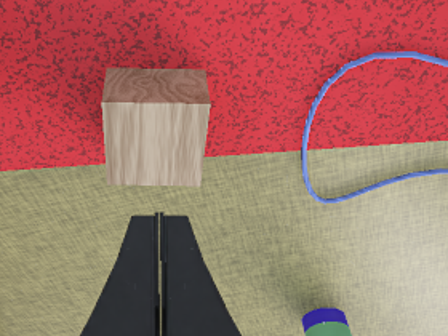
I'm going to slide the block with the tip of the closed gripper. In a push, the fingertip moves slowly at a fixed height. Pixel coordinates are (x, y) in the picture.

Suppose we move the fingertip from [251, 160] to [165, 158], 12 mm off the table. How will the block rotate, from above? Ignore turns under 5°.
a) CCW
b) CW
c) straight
b

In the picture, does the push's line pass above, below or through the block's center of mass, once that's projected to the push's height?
Below it

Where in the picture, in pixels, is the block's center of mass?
[154, 128]

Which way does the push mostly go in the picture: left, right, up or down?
left
